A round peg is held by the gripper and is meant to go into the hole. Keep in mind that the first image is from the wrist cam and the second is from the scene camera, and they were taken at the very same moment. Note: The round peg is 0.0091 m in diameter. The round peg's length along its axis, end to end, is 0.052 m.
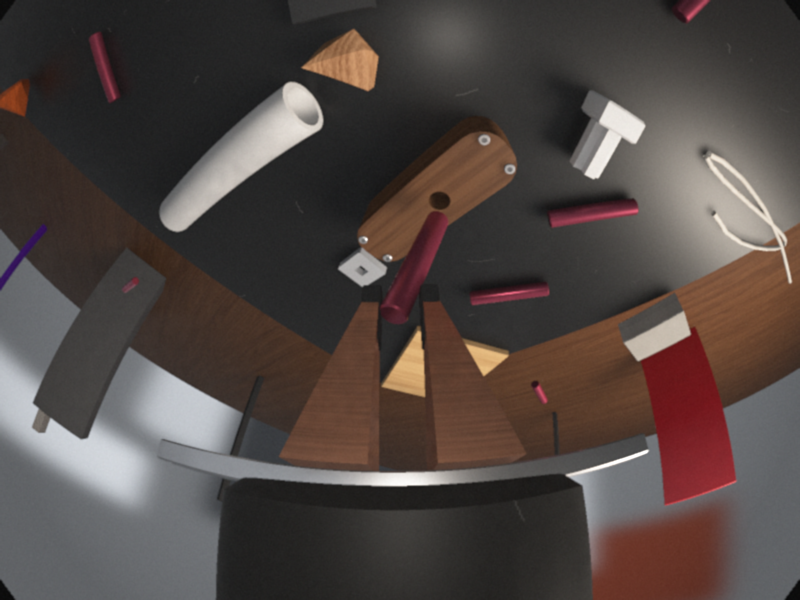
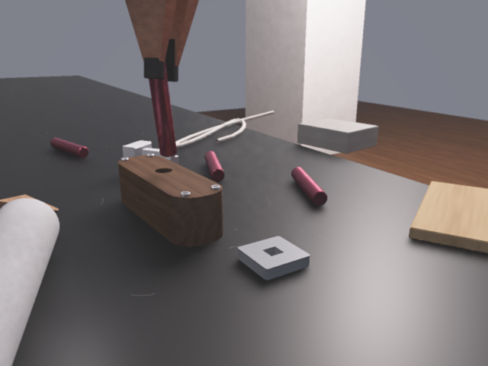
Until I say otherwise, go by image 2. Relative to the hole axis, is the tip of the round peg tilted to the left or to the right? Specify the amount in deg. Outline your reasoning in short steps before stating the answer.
Tip at (168, 153)
30 mm back along its center line: (160, 99)
If it were straight, that would be at (165, 96)
The difference has a component of 4.8 px to the left
At about 2.01 px/mm, that's 4.8 / 2.01 = 2.4 mm
Its back end leans asin(2.4 / 30) = 5° that way, so its tip points to the right
Answer: Right, 5°
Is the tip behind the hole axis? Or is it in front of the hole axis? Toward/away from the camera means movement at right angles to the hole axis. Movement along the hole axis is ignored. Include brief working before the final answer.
Image 2: tip at (168, 153), hole at (163, 170)
Image 1: tip at (437, 219), hole at (439, 200)
Let g be the gap along the axis, d the offset away from image 2's camera, and s the offset to the right in image 2
s ≈ 3.1 mm
In image 2 it looks 8.8 mm out along the axis: 0.96 g + 0.28 d = 8.8
In image 1 it looks -0.1 mm across the axis (right is positive): 0.93 d + 0.38 s = -0.1
Solving: g = 9.6 mm, d = -1.4 mm
Answer: In front
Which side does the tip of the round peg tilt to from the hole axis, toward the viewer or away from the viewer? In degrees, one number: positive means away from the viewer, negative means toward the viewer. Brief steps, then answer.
If it were straight, the round peg would be seen about 76° from end-on
It's seen about 65° from end-on
Its back end leans 76 - 65 = 11° toward the viewer, so its tip points away from the viewer
Answer: 11
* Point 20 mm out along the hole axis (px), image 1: (437, 227)
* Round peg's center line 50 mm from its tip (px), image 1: (395, 310)
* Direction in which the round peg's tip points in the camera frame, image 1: [0.34, -0.72, 0.60]
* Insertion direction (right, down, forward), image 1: [0.14, -0.76, 0.63]
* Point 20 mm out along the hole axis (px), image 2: (161, 134)
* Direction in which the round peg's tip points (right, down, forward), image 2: [0.04, 0.87, 0.49]
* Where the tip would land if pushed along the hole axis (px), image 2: (169, 170)
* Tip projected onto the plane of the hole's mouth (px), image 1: (438, 207)
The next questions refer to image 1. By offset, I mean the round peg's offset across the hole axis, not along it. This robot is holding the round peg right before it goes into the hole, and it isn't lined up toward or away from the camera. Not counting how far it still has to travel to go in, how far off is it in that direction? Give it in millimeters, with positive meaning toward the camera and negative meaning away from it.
-3.3 mm
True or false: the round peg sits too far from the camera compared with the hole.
True
